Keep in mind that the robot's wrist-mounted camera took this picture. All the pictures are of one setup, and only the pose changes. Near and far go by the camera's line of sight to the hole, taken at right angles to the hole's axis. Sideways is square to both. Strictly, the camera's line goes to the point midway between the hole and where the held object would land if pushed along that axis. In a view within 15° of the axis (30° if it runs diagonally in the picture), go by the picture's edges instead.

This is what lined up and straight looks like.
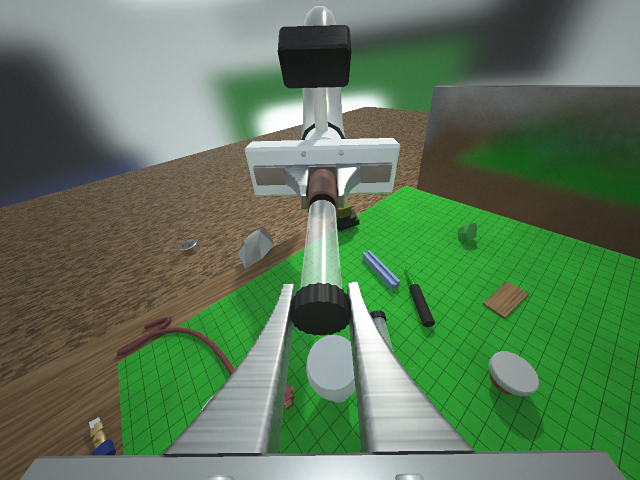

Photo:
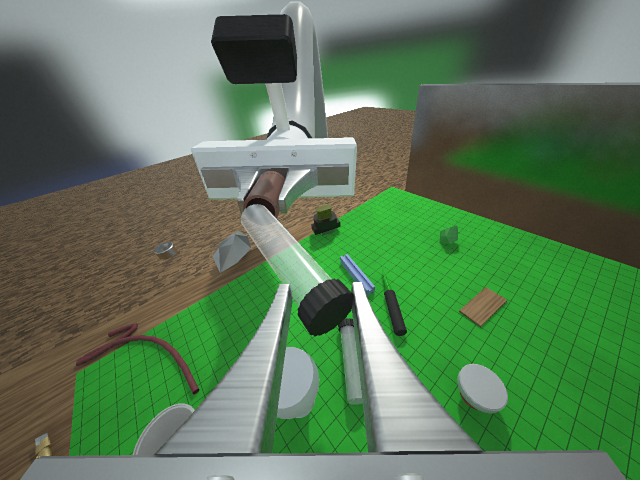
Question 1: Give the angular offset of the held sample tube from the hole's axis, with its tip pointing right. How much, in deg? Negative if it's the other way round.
-31
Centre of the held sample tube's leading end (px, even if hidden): (254, 216)
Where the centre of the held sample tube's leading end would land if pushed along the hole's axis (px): (257, 211)

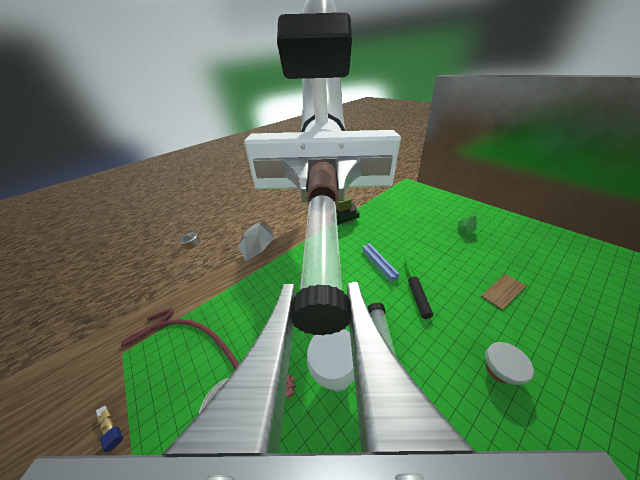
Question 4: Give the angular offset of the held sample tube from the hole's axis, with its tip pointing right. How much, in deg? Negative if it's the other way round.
0
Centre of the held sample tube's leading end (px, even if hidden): (322, 206)
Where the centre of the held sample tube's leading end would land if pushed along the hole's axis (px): (322, 198)

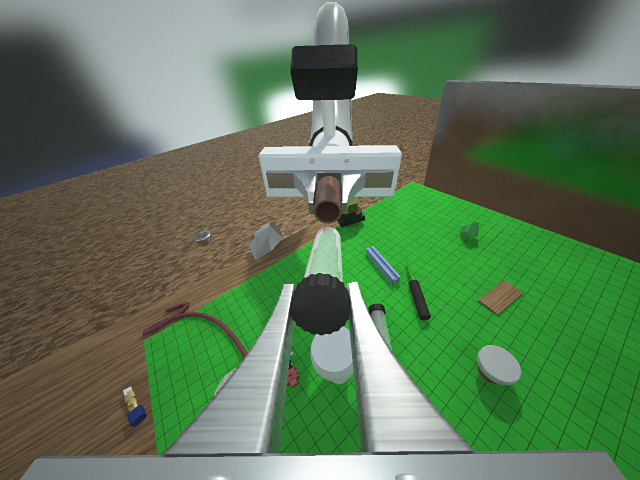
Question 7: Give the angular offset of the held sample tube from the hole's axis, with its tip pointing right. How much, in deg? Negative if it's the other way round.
1
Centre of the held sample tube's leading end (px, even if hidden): (327, 238)
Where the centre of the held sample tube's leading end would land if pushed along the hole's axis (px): (328, 218)

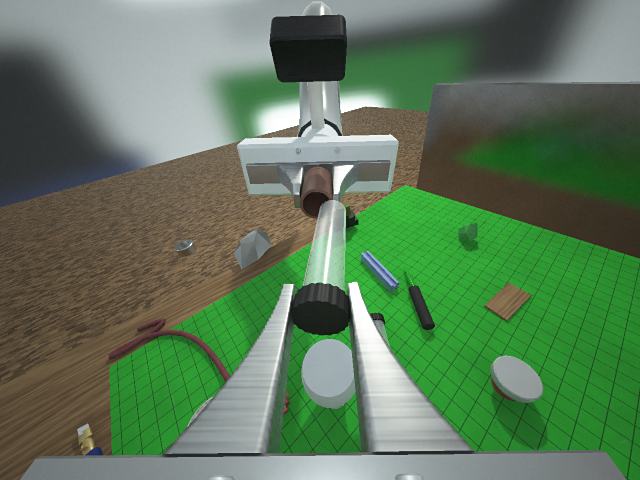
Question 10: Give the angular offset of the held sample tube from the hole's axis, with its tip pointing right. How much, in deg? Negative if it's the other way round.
5
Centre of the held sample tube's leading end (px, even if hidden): (332, 211)
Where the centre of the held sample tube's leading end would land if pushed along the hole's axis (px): (332, 210)

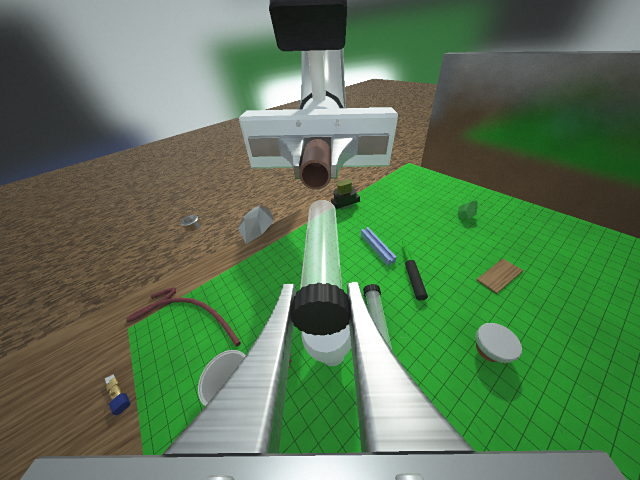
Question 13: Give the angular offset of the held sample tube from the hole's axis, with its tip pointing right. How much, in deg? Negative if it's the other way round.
-1
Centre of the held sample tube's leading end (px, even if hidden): (322, 211)
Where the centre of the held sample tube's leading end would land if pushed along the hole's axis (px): (323, 194)

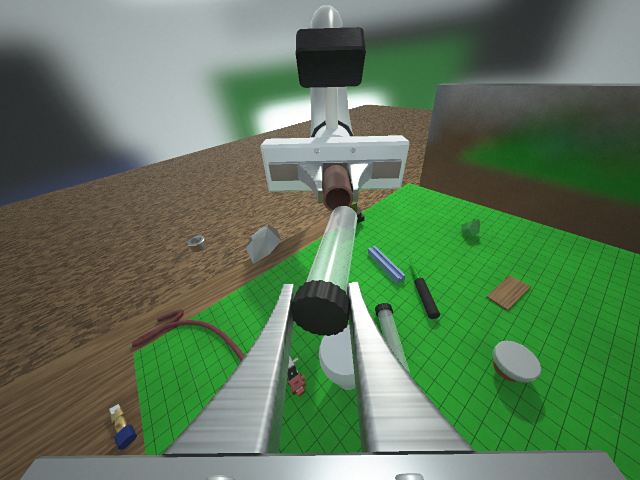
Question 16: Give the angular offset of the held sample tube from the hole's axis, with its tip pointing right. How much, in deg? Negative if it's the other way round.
10
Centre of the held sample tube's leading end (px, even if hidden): (344, 217)
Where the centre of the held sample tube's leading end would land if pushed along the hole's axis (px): (342, 203)

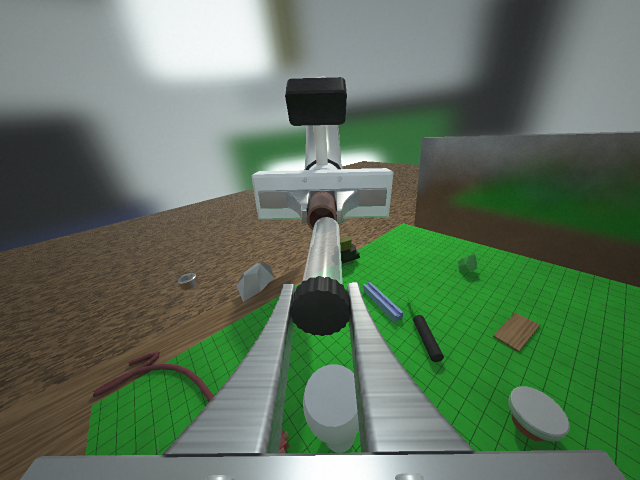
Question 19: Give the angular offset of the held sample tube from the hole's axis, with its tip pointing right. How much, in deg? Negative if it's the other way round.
2
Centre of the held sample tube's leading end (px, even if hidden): (326, 228)
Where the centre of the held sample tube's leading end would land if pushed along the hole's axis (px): (326, 223)
